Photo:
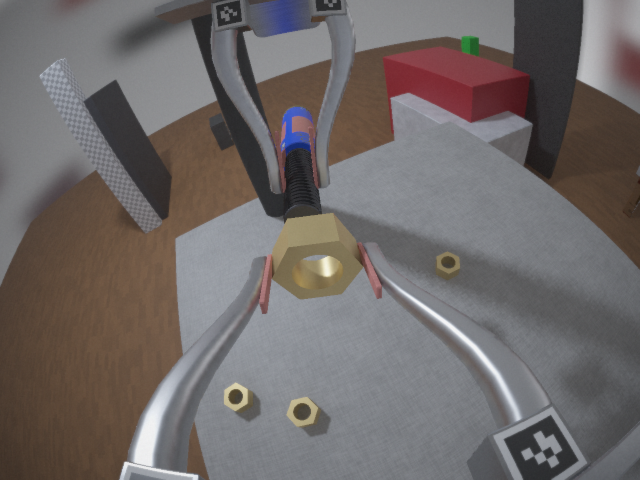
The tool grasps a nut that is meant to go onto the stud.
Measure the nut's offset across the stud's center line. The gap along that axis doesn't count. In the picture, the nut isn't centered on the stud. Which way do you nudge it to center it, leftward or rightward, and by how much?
Leftward, 4 mm
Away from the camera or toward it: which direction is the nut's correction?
Away from the camera.
